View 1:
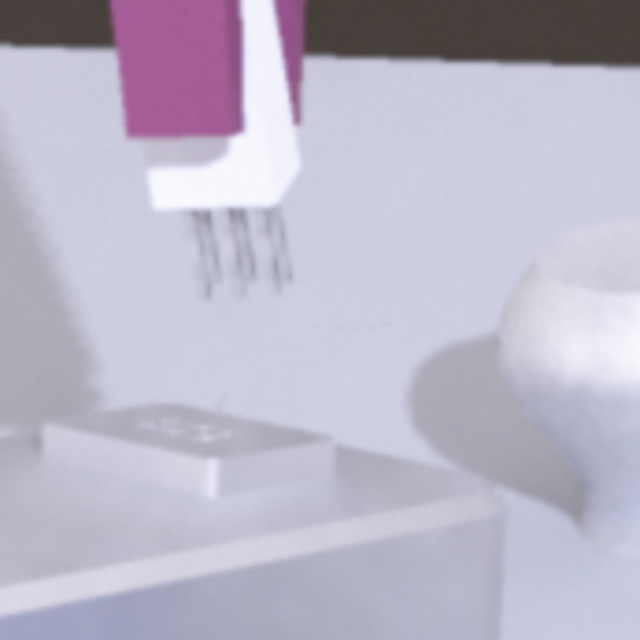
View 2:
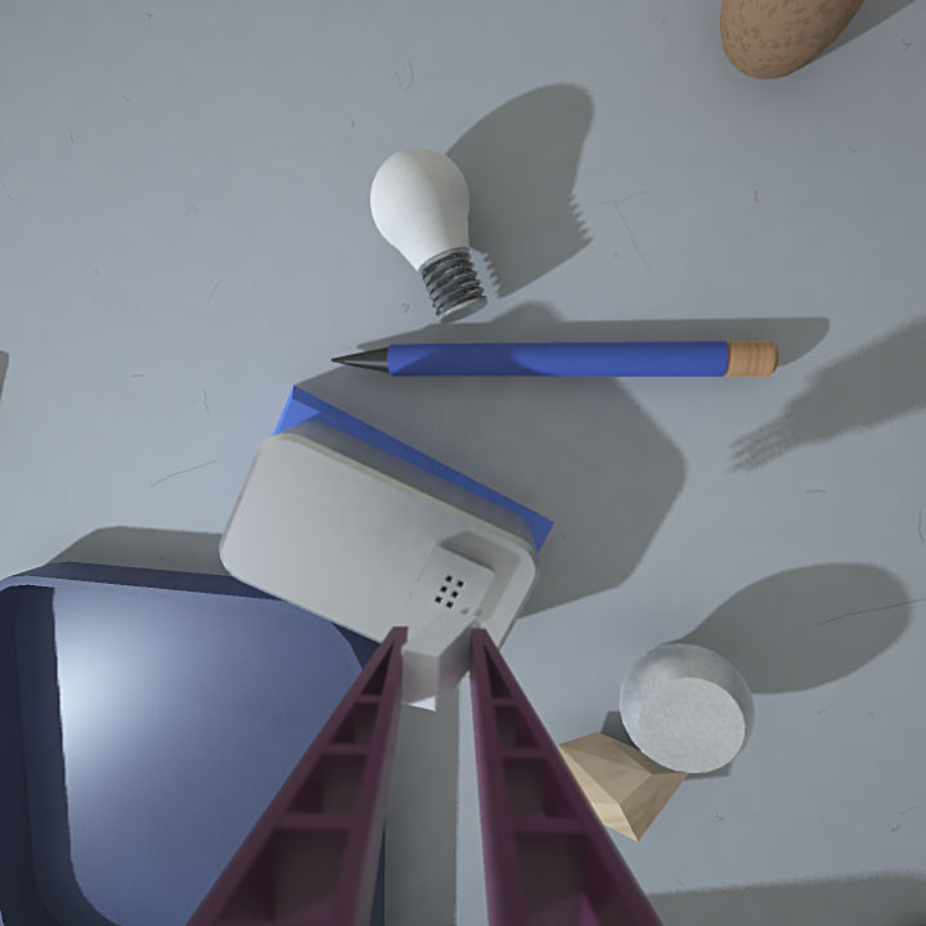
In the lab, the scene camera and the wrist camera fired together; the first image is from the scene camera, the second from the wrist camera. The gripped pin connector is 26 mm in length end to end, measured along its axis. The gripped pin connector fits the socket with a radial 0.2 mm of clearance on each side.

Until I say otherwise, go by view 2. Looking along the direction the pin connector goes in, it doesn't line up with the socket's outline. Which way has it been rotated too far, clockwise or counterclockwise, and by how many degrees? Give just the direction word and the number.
counterclockwise 23.3
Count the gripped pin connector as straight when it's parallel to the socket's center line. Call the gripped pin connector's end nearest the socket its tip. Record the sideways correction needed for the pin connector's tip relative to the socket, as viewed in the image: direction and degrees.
Left, 17.7°
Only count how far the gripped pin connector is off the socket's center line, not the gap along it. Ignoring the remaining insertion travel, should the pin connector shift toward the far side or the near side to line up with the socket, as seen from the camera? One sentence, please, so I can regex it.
It should shift toward the near side.
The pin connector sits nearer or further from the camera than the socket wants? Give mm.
Further, 2 mm.
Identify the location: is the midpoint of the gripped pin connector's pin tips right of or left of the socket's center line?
Right
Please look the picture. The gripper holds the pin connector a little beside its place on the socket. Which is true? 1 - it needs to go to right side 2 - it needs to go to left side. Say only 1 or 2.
2
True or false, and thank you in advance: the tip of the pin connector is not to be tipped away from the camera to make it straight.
True
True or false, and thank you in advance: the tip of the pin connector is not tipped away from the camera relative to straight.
False
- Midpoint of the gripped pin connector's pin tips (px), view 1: (245, 289)
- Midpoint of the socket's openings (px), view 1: (189, 430)
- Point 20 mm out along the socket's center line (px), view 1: (204, 138)
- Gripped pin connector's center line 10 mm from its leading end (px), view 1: (222, 155)
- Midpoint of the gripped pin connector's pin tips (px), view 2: (472, 623)
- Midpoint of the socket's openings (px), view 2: (449, 592)
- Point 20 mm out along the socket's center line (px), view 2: (443, 641)
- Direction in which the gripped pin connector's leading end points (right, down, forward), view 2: [0.32, -0.06, 0.95]
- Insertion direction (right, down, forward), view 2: [0.03, -0.21, 0.98]
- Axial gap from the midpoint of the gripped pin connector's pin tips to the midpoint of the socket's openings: 9 mm
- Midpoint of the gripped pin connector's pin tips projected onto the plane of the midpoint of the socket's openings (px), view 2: (472, 602)
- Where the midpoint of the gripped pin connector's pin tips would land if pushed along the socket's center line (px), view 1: (237, 421)
